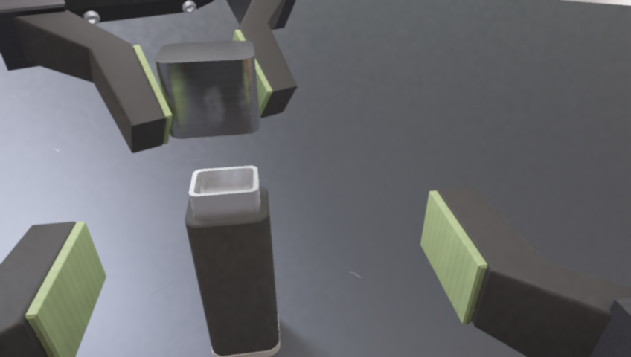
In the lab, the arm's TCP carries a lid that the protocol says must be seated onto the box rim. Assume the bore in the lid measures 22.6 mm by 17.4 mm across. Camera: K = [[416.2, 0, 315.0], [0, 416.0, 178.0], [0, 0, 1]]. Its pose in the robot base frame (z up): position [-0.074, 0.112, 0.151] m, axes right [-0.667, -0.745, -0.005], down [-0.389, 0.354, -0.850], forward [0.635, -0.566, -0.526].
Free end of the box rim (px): (224,180)
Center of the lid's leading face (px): (216,122)
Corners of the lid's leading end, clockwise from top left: (176,112), (258,107), (261,133), (168,140)
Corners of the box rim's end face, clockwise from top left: (193,170), (257,165), (258,191), (188,196)
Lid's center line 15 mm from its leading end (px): (209,71)
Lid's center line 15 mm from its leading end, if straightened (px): (209,71)
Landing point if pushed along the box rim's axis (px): (225,185)
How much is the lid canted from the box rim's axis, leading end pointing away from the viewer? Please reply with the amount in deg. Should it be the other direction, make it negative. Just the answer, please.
0
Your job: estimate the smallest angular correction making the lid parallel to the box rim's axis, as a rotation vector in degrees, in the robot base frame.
[0, 0, 0]
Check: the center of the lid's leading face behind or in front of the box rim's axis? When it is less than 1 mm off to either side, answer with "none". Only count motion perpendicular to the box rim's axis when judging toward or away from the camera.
In front
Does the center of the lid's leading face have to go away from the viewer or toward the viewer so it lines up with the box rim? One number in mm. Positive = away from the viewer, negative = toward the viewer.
+3
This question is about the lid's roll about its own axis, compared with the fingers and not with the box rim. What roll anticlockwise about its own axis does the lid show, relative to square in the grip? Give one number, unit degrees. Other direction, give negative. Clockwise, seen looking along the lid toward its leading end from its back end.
-27
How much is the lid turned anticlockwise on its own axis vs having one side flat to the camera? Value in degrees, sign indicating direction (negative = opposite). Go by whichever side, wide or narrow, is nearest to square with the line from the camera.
-5
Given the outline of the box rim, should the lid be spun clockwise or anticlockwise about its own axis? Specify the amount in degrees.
Clockwise, 1 degree
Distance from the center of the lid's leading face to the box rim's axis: 3 mm
